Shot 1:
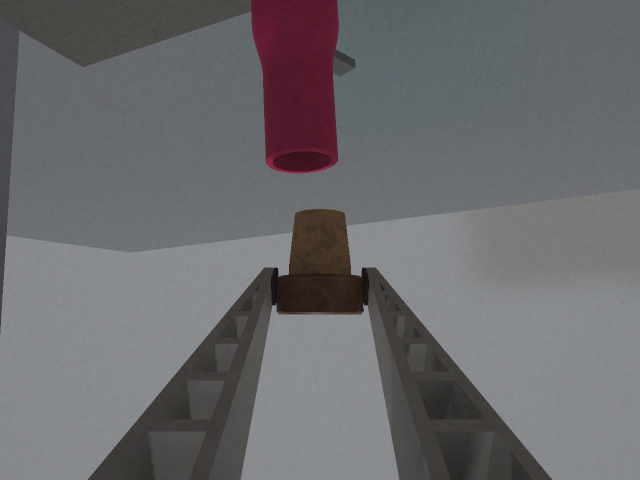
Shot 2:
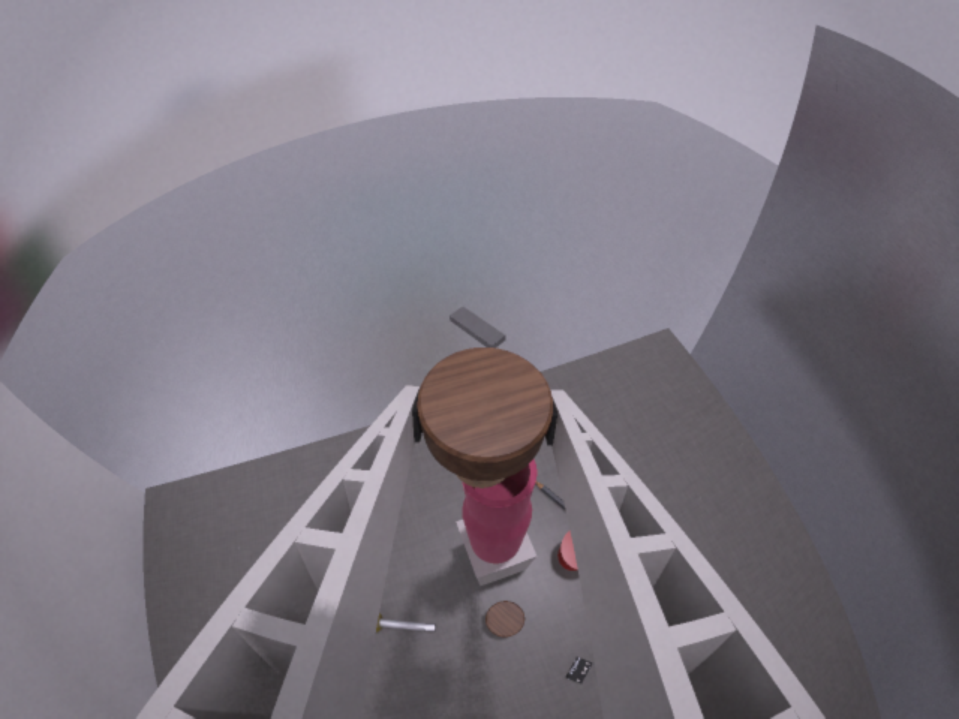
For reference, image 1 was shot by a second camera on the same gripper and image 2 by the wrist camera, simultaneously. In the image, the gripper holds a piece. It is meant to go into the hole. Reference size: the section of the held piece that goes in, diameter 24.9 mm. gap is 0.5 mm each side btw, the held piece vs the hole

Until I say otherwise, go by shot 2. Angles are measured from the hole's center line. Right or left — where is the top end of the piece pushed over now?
It is pushed over to the right.
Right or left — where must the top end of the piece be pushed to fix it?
It must be pushed to the left.
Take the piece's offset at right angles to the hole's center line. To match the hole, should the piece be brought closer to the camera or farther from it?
Farther
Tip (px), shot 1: (319, 214)
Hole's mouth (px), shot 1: (302, 162)
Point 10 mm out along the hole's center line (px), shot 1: (303, 184)
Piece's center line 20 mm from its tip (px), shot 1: (319, 262)
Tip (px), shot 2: (481, 460)
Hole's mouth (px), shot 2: (498, 470)
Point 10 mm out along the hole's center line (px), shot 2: (499, 461)
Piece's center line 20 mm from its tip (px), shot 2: (483, 434)
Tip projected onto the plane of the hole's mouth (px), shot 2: (483, 483)
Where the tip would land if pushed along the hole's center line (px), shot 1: (316, 156)
